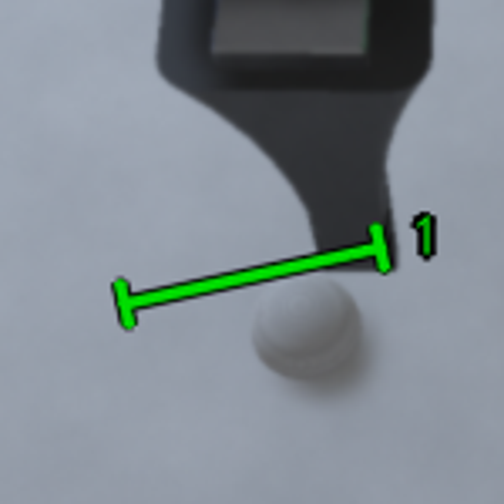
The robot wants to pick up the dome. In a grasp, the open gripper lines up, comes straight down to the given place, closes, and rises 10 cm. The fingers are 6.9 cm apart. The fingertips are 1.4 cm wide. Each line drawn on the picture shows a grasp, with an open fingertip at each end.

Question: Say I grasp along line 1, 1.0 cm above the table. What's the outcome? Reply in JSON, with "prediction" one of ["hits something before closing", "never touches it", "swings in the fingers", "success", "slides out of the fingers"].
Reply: {"prediction": "slides out of the fingers"}
